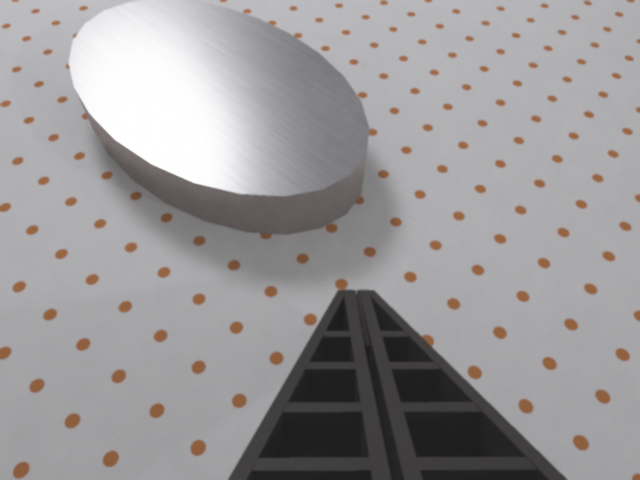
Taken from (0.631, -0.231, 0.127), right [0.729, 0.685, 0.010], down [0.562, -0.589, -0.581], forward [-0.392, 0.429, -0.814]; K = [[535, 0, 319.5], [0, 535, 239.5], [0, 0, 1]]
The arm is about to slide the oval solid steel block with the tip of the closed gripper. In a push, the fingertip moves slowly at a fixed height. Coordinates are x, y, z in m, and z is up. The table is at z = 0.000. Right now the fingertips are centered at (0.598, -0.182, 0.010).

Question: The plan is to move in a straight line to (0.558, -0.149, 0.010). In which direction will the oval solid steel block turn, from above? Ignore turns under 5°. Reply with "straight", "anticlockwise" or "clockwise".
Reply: anticlockwise

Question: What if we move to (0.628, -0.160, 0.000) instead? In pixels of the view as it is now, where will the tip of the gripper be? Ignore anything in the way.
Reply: (499, 357)
